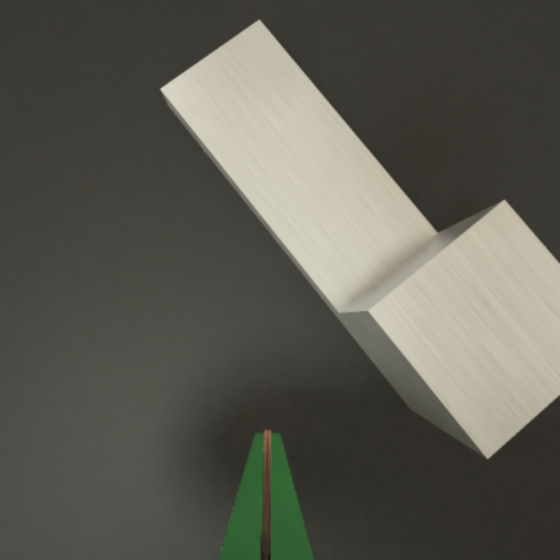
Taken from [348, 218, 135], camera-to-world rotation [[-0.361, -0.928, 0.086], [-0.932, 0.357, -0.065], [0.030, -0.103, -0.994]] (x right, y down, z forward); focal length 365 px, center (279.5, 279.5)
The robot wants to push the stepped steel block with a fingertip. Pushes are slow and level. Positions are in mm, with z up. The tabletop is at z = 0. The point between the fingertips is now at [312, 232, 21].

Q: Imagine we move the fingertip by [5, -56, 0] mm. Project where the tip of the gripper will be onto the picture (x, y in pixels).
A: [432, 362]

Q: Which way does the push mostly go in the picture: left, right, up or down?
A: right

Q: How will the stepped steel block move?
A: It slides, and turns counterclockwise by about 15° (seen from above).

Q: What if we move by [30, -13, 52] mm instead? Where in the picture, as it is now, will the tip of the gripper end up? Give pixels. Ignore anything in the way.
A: [275, 350]
